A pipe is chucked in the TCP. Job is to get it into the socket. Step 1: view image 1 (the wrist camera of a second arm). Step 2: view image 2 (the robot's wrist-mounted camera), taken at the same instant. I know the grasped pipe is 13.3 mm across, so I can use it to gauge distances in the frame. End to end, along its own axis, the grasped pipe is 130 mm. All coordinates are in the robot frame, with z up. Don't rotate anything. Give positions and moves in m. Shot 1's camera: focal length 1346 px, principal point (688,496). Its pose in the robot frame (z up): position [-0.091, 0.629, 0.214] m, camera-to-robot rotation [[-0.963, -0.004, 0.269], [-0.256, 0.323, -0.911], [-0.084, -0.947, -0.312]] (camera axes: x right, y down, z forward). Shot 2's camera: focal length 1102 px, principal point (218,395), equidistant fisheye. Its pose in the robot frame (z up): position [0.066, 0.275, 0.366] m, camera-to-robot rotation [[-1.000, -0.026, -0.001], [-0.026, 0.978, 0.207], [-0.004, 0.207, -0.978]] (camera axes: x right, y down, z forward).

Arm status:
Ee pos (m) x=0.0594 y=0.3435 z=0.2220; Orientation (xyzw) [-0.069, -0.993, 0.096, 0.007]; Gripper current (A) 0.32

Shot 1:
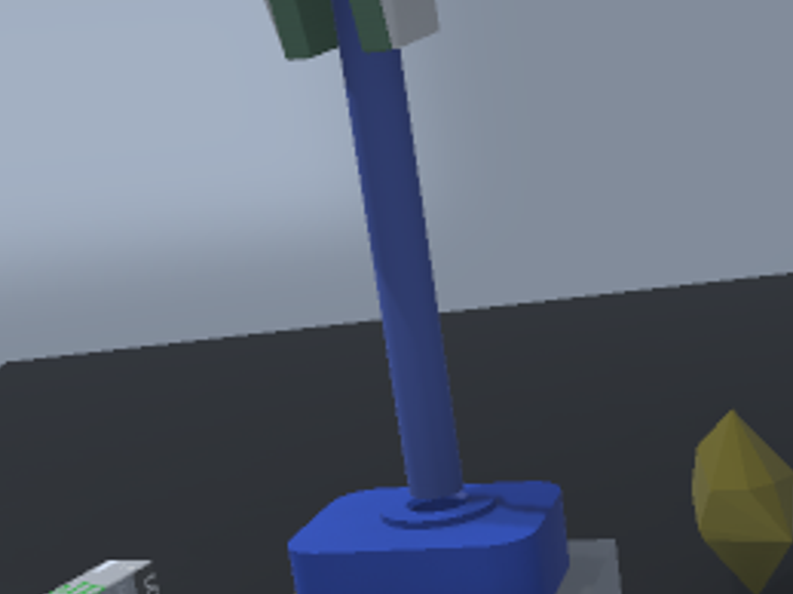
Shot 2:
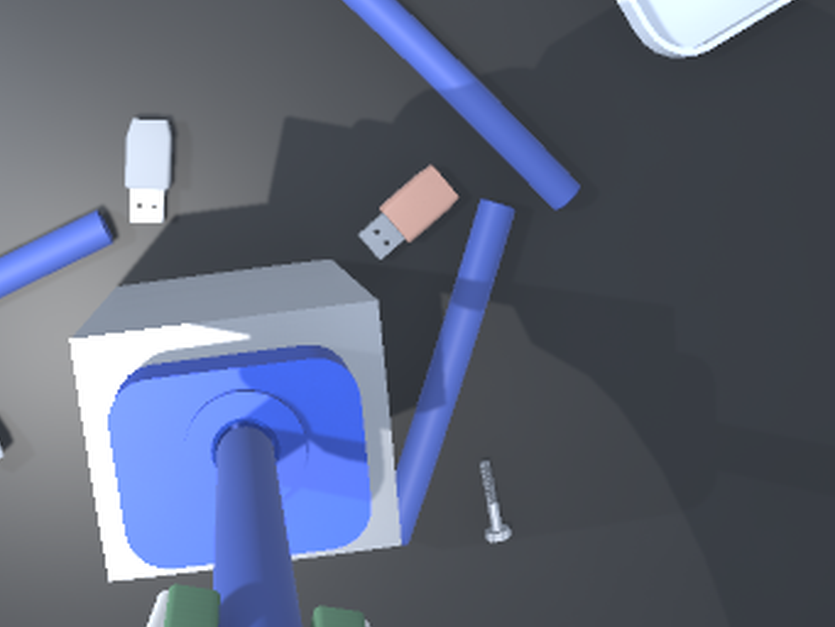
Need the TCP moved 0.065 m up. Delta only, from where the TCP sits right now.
x=0.0000 y=0.0000 z=0.0650

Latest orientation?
[-0.069, -0.993, 0.096, 0.007]

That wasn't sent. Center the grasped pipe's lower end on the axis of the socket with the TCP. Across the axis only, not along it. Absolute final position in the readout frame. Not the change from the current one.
x=0.0593 y=0.3435 z=0.2220
